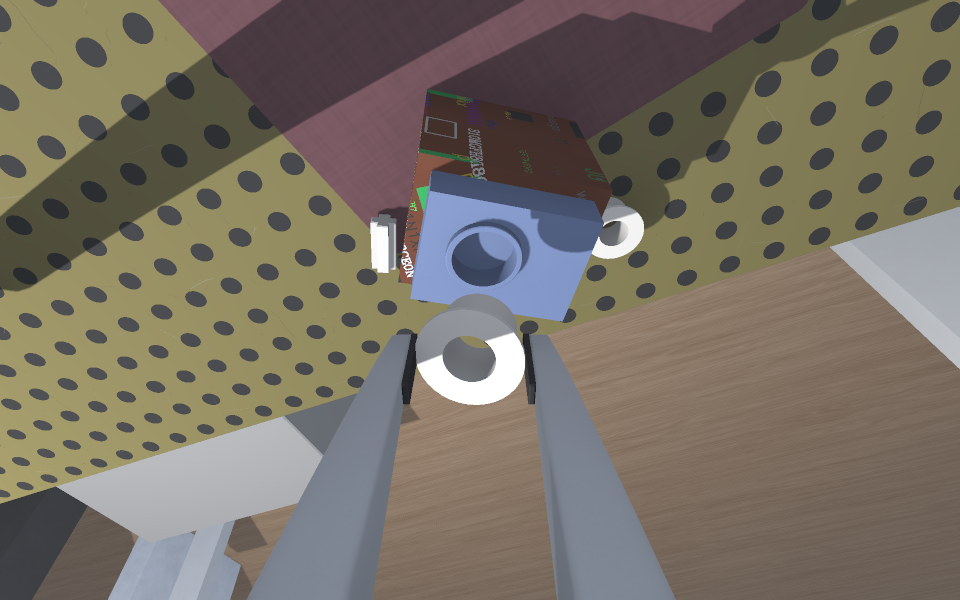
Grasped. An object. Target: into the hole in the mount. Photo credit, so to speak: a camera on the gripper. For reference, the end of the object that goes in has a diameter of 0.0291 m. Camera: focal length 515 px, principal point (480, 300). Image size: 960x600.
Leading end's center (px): (479, 327)
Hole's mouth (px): (484, 260)
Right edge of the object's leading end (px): (516, 328)
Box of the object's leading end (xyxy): [443, 293, 516, 358]
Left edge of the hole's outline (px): (451, 262)
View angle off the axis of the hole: 34°
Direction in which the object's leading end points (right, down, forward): [0.16, -0.44, 0.88]
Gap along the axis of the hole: 41.1 mm
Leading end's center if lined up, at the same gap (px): (489, 319)
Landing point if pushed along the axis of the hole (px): (476, 267)
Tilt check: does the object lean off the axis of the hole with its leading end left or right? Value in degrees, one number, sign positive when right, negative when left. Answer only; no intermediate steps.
11
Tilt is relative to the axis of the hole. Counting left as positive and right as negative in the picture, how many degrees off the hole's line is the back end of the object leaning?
11°
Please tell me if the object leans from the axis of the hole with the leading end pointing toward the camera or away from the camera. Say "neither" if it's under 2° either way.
Away
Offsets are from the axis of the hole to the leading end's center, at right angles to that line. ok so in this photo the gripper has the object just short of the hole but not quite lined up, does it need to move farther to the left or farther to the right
farther to the right
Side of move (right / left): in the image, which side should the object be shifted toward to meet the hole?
Right
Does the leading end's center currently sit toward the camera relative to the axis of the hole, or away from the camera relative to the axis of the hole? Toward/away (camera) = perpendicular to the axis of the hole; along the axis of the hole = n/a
Away
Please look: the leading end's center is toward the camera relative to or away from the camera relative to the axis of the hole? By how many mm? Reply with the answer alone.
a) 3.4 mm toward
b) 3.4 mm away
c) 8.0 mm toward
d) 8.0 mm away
b
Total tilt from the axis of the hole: 16°
